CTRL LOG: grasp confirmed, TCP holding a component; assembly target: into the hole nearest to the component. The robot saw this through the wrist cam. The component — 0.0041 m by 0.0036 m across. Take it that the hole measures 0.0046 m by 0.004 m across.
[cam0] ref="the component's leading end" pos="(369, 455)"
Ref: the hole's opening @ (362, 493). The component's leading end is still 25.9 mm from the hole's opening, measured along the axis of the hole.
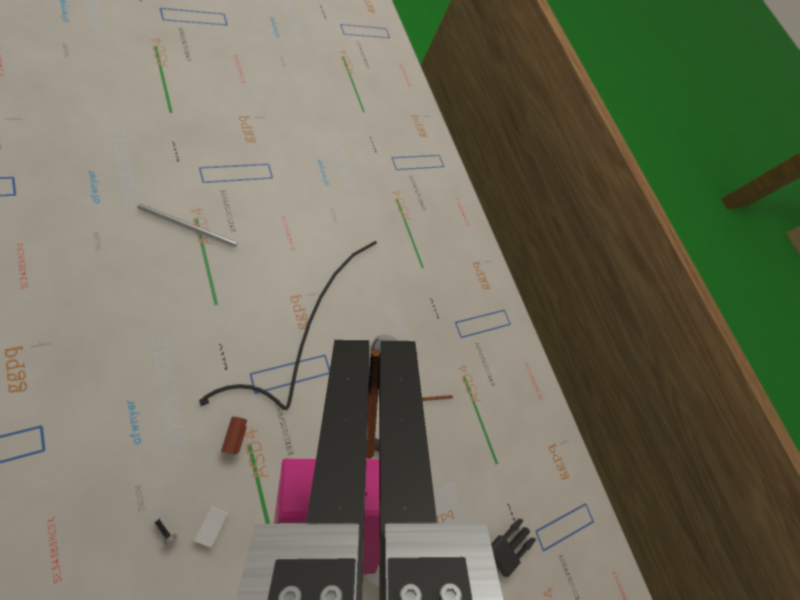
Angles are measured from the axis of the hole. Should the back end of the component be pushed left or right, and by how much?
Right, 8°
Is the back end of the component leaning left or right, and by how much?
Left, 8°
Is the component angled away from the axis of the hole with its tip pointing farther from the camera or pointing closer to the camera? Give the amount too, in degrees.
Farther, 1°
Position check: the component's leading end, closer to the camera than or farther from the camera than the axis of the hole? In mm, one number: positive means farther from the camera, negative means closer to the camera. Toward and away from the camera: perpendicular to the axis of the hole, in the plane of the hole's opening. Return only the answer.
-0.5
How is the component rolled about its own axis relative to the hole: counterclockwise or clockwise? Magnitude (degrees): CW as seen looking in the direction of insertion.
Can't tell exactly from this view: probably between 18° clockwise and 13° counterclockwise. A closer look or another angle would help.
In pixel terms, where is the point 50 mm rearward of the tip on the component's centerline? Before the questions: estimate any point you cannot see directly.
(375, 365)
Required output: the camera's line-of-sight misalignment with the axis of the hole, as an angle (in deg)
37°
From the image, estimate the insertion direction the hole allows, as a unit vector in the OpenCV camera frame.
[-0.22, 0.85, 0.48]
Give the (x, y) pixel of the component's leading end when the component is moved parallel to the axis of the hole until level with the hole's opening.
(359, 493)
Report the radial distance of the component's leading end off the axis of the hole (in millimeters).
1.7 mm
